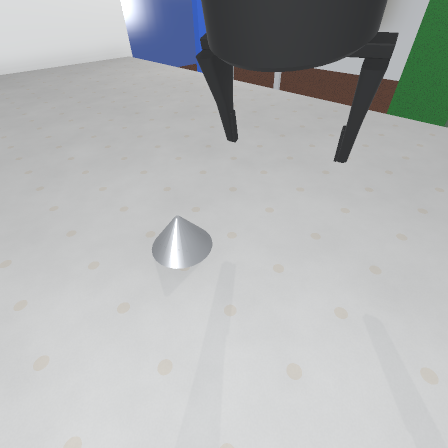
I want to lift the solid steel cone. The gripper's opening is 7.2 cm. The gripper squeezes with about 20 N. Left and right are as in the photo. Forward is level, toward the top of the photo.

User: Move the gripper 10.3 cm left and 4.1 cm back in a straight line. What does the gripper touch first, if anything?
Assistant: Nothing
